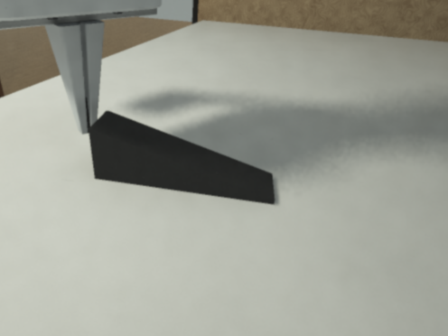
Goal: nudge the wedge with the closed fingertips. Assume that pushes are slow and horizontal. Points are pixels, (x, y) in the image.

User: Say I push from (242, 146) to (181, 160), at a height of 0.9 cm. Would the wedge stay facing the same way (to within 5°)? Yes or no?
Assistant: No
